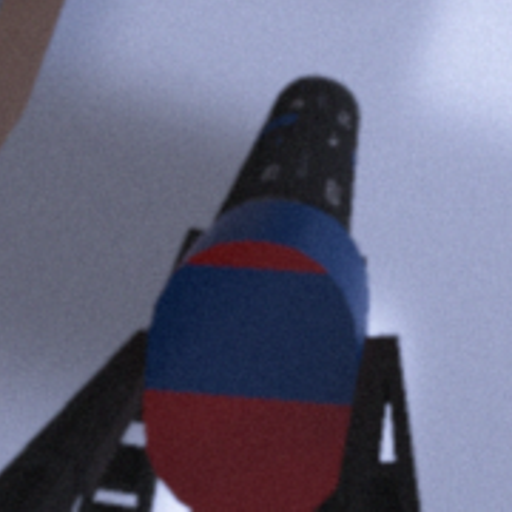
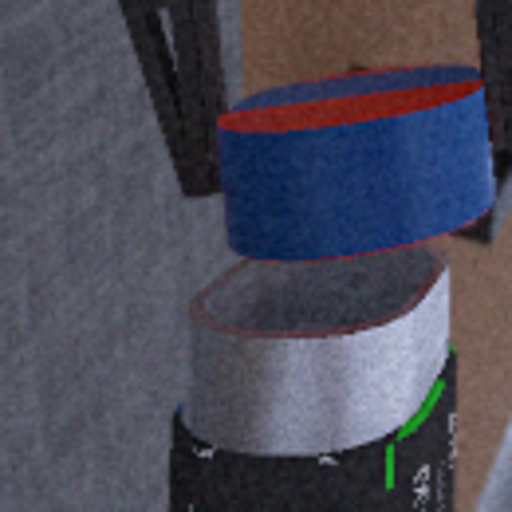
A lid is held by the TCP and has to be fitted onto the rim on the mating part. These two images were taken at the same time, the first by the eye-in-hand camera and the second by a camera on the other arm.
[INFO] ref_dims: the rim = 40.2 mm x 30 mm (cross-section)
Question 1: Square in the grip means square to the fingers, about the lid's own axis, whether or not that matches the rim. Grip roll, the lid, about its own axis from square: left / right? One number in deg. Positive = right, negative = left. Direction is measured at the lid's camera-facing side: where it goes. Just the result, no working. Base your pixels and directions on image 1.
+3
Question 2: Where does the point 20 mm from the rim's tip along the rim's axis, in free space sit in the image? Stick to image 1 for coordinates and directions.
(234, 398)
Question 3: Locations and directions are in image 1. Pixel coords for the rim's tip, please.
(255, 326)
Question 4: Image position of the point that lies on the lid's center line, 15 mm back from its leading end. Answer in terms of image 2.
(358, 98)
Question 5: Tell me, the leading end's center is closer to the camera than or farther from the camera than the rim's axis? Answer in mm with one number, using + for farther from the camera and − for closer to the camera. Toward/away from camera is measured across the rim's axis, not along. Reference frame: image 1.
-6.4
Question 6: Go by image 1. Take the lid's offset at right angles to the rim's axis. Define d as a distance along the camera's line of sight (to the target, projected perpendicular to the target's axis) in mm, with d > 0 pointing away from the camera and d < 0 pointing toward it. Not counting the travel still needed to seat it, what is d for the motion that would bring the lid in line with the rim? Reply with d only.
6.4
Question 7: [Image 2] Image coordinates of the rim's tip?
(327, 278)
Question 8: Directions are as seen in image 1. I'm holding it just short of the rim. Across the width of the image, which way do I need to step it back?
To the left.
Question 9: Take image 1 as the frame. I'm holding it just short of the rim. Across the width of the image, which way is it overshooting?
To the right.
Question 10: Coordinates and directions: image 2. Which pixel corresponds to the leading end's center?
(368, 203)
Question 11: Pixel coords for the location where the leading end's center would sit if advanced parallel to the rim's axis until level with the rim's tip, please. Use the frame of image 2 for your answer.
(367, 264)
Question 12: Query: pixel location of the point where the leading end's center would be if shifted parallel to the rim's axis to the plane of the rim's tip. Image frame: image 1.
(281, 298)
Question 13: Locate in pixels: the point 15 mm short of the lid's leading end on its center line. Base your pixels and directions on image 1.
(251, 379)
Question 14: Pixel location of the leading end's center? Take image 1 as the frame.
(275, 324)
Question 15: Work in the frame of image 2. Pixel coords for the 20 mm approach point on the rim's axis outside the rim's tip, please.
(331, 129)
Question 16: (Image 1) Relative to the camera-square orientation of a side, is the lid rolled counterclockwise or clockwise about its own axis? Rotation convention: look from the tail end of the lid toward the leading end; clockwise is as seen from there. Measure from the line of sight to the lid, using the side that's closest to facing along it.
counterclockwise
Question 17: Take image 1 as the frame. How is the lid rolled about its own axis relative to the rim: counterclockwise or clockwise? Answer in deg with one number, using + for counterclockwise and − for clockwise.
+14
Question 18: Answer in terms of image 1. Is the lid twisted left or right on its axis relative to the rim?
left
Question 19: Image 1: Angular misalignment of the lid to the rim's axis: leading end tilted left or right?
right
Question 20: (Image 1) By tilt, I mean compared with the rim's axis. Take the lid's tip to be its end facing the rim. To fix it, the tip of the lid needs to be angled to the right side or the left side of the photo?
It needs to be angled to the left side.
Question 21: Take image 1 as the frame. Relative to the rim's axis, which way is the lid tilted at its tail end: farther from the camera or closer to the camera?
farther
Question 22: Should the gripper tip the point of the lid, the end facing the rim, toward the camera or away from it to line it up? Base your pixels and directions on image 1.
Away from it
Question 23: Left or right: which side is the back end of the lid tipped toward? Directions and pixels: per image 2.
Left
